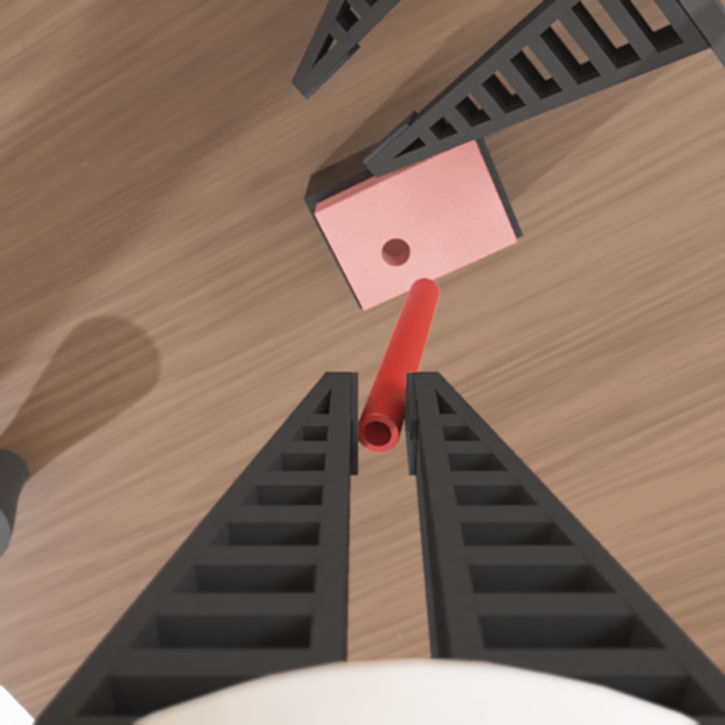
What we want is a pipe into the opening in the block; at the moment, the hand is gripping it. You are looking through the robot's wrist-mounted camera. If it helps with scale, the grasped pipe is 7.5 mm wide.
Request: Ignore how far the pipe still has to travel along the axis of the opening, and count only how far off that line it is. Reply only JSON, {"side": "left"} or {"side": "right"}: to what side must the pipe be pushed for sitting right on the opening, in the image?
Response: {"side": "left"}

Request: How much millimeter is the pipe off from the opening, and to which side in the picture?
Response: 6 mm to the right

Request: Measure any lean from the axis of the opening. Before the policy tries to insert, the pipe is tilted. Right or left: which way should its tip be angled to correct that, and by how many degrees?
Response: Left, 9.7 degrees

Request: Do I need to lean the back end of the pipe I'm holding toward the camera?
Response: No.
